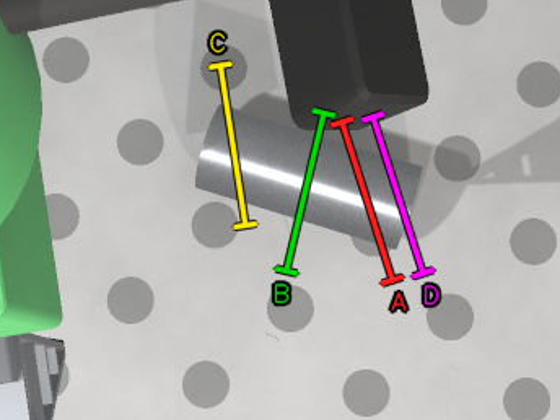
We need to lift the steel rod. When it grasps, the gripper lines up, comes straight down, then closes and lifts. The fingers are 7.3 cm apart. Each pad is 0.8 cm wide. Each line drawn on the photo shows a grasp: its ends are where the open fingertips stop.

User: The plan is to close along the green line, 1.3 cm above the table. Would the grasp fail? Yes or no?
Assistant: No
